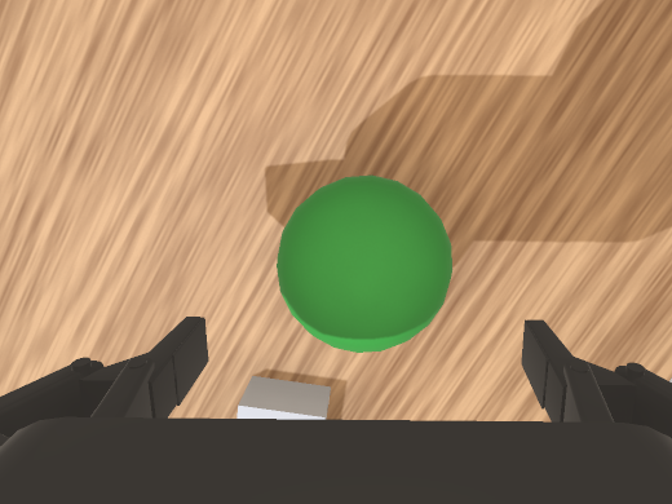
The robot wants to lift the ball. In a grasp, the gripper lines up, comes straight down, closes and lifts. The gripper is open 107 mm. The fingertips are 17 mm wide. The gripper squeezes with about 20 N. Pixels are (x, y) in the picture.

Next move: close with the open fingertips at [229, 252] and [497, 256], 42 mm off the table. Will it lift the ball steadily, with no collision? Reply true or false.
true
